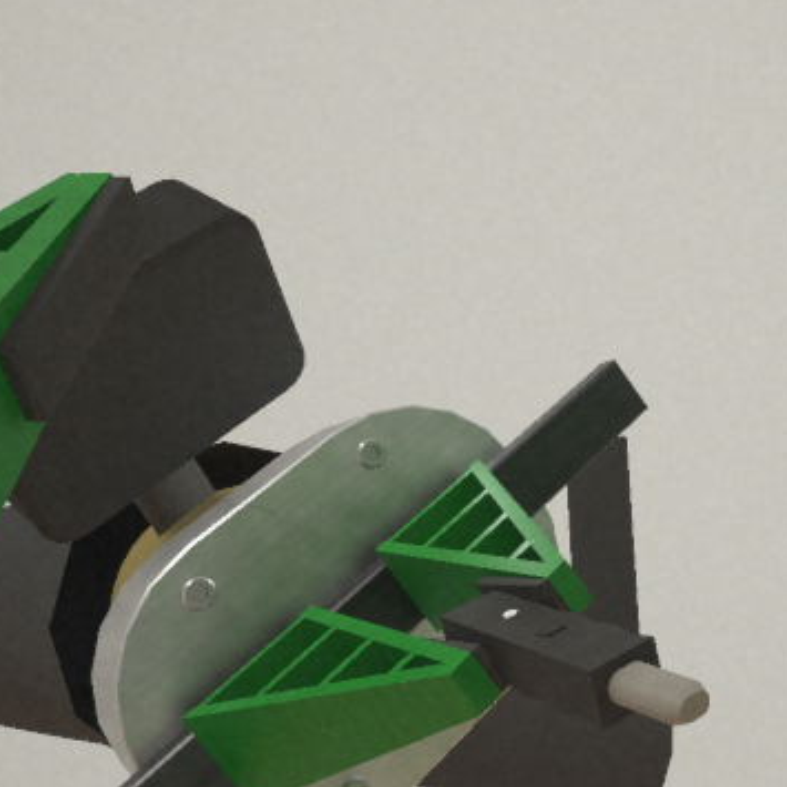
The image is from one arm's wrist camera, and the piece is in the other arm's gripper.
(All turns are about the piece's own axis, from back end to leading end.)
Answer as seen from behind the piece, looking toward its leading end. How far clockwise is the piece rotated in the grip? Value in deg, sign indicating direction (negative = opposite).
-19.9

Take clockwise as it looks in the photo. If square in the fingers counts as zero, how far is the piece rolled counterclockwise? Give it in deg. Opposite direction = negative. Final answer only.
-19.9

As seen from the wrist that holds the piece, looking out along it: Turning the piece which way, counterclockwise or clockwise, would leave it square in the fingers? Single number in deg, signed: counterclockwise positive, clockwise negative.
-19.9
